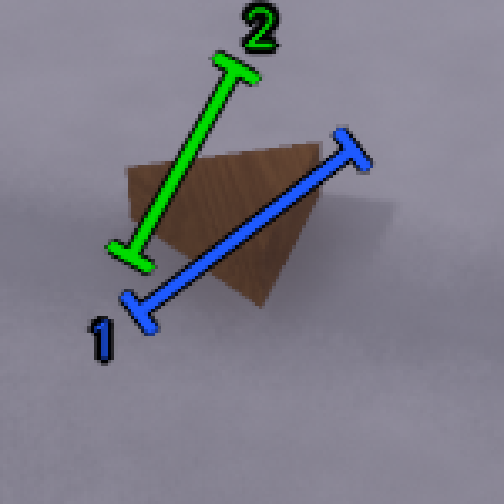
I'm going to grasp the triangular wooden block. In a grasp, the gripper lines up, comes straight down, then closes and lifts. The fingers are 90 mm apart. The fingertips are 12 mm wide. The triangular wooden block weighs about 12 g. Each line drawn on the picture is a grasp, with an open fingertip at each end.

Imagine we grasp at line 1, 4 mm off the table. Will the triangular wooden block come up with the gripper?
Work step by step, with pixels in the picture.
Open fingertips: (139, 312) and (352, 149)
Way in: clear.
The fingers overlap it by 12 mm from their tips.
Width at the pads: 46 mm
Once gripped, the pads press on it about 5° from head-on.
Weight: about 12 g
Center of mass: (236, 212), 8 mm horizontally from the middle of where it's gripped
The pads can hold that.
Answer: Yes
